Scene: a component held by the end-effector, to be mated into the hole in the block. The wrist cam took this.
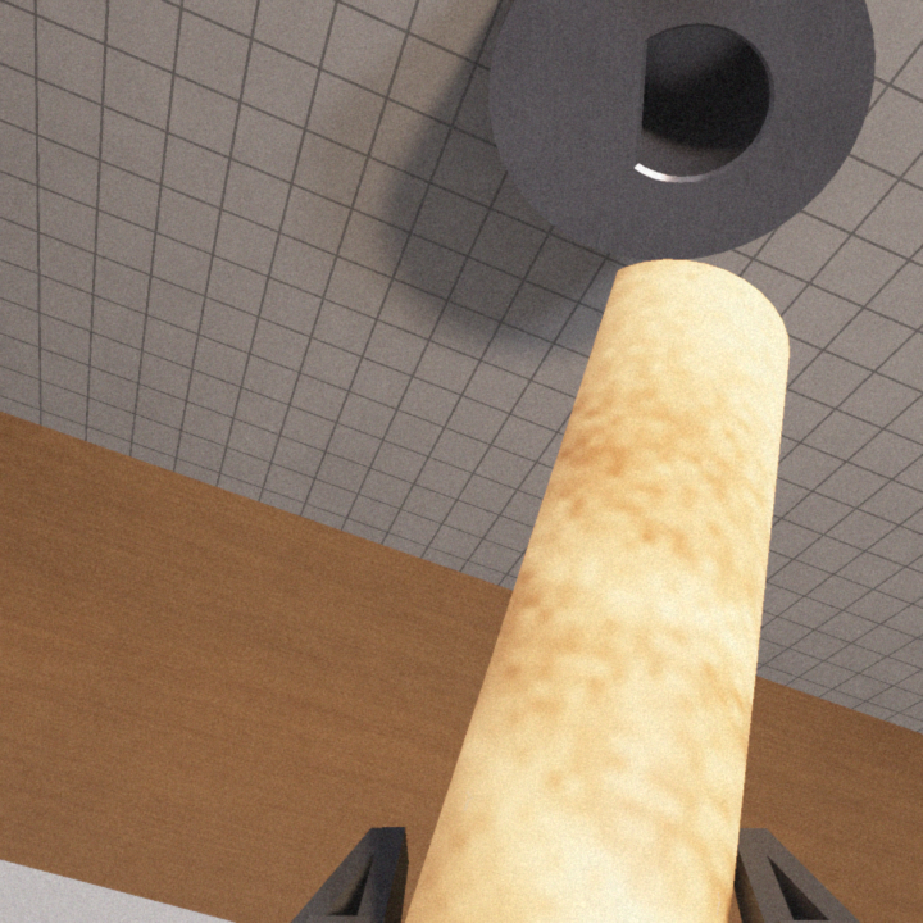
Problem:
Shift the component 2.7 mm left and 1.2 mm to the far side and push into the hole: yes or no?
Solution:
No. That move goes the wrong way. Swing the component's tail end 8 deg right, pivoting on its tip. Shift the component 2.7 mm right and 1.2 mm to the far side. Then guide it straight in.
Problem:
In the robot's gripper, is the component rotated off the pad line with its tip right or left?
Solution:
Right
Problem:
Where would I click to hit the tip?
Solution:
(674, 351)
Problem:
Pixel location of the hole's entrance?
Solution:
(688, 108)
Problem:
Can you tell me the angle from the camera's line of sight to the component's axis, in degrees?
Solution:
40 deg
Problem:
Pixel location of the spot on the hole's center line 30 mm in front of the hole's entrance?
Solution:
(688, 174)
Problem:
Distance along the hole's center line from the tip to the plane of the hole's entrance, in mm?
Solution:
89.9 mm
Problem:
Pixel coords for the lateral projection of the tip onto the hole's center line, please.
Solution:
(690, 356)
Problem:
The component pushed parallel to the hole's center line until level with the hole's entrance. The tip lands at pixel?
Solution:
(676, 104)
